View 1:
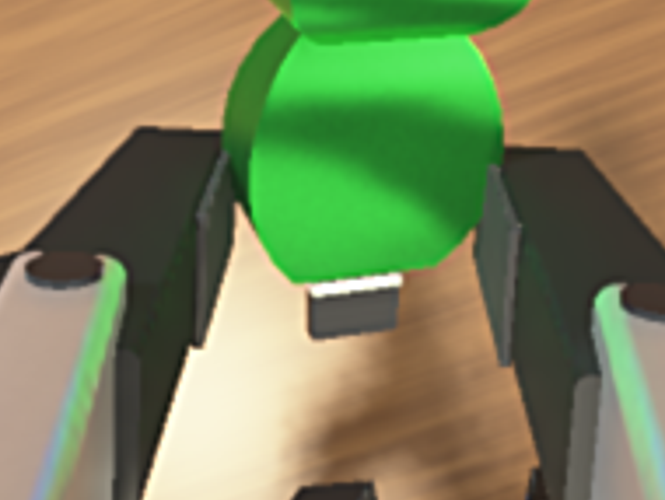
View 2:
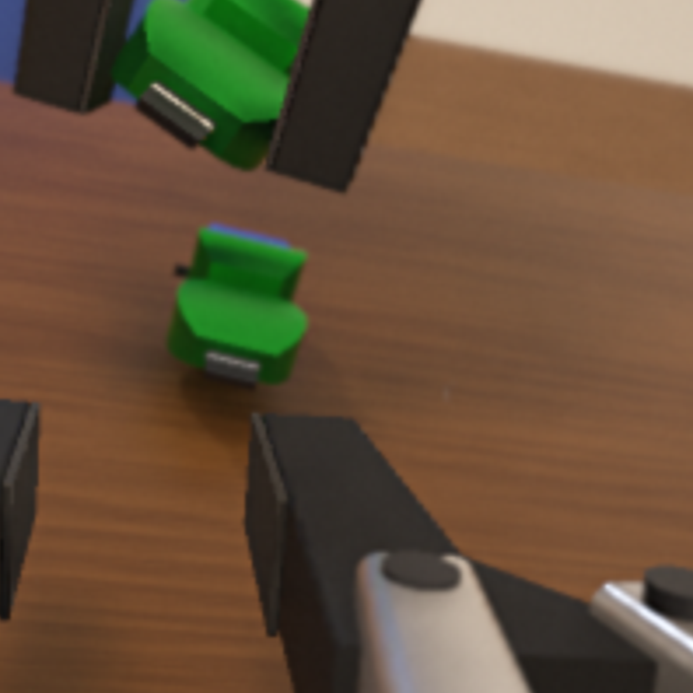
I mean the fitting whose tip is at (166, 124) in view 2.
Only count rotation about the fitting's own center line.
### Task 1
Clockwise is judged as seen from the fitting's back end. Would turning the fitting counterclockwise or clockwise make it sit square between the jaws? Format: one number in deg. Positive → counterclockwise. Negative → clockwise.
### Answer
-20
